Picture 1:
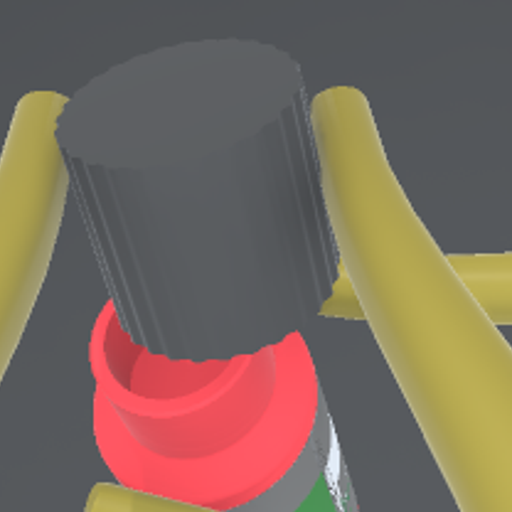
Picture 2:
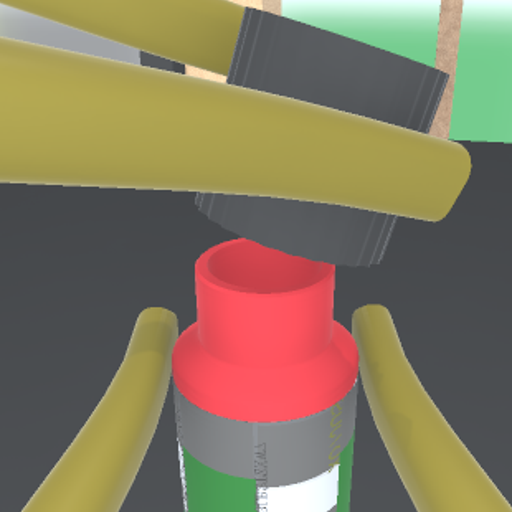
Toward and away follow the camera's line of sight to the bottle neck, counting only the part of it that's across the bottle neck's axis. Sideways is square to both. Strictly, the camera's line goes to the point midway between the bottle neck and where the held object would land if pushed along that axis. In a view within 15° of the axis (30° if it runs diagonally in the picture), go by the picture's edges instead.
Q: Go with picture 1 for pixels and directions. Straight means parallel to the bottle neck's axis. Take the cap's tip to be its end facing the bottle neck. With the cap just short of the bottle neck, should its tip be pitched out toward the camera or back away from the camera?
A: Back away from the camera
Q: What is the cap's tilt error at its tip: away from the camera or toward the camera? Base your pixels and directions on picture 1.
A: The tip is off by 17° toward the camera.
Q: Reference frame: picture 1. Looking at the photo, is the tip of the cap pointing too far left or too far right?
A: It's pointing too far left.
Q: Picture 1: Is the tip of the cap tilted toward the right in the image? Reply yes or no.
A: no
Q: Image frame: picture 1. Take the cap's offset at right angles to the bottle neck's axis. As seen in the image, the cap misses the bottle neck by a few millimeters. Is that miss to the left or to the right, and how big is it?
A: To the right, 10 mm
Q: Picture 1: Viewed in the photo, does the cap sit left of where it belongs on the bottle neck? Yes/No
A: No
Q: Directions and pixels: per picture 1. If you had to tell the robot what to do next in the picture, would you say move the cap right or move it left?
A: I'd say move it left.
